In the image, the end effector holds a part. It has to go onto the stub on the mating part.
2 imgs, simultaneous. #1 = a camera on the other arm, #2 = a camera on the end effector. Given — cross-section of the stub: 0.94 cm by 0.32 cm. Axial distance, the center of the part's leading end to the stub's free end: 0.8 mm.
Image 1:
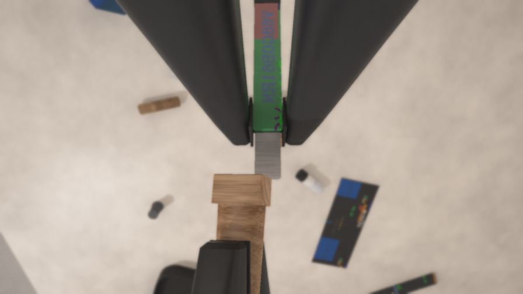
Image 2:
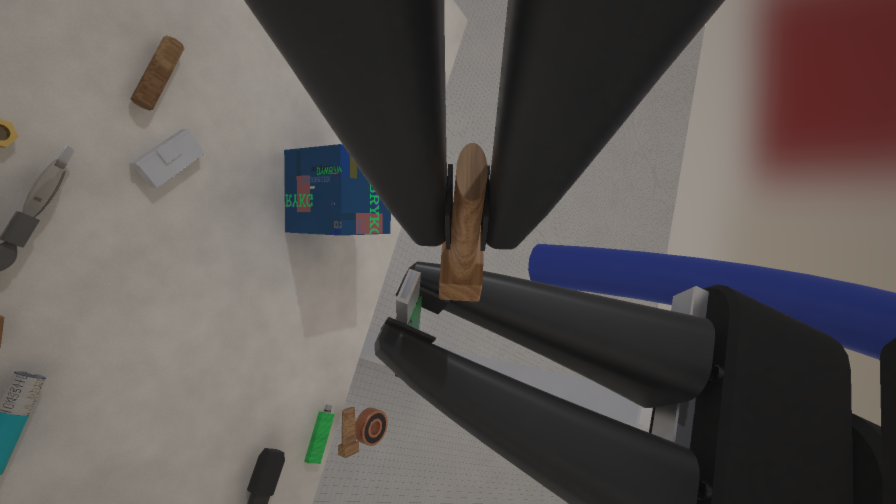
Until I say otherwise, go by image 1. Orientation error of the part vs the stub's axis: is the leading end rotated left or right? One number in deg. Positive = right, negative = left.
3
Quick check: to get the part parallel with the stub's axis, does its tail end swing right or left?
right
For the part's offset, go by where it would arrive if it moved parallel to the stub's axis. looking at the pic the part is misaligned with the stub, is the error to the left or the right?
to the left
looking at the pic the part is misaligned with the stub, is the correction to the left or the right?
to the right
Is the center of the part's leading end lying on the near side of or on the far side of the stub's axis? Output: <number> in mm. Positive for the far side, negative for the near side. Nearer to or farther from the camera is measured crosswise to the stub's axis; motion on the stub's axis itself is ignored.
-11.0
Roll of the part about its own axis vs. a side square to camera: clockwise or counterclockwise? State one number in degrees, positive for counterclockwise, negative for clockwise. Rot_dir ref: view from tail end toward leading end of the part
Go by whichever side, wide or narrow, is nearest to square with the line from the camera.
21
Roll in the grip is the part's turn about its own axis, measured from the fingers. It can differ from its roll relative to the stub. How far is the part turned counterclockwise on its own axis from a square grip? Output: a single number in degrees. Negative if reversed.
0
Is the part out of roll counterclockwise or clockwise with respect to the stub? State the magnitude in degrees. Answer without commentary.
16° counterclockwise
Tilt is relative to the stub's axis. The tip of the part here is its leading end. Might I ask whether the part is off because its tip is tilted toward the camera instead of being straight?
Yes
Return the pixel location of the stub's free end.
[267, 179]
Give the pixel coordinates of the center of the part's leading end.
[243, 176]
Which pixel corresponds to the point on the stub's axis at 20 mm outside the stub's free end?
[268, 238]
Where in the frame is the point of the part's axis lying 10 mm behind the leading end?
[241, 207]
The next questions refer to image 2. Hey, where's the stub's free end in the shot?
[408, 284]
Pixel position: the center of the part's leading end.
[460, 272]
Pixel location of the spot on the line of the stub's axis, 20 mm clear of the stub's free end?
[409, 249]
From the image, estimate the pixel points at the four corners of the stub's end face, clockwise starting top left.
[411, 271], [417, 273], [405, 299], [399, 297]
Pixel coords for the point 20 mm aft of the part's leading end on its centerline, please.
[465, 230]
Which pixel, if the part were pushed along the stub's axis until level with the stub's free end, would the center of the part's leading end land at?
[460, 273]
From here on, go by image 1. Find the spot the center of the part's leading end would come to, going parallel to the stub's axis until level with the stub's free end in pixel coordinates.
[243, 173]
